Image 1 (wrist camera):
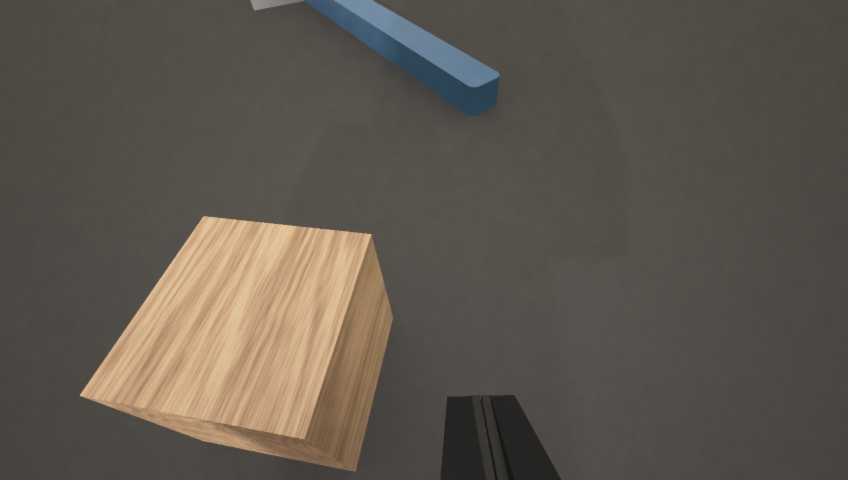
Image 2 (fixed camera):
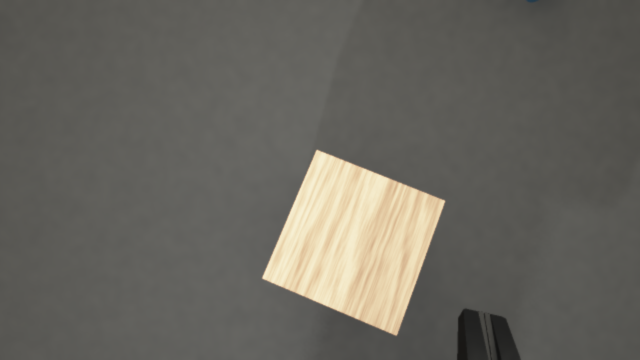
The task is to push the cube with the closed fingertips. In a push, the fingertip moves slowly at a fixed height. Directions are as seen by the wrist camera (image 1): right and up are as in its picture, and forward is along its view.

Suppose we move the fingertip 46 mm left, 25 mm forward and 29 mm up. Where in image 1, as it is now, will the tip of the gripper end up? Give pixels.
(335, 287)

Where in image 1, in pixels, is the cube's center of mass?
(280, 345)

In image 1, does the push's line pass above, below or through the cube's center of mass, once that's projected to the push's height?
Above it

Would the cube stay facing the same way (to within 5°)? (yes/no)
no

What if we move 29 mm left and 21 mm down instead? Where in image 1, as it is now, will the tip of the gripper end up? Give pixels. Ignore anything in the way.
(375, 479)

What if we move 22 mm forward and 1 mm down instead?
(471, 377)

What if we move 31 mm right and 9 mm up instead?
(592, 369)

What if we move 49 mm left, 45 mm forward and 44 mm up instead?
(337, 242)

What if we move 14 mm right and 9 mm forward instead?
(522, 391)

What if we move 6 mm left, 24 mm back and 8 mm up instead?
(470, 417)
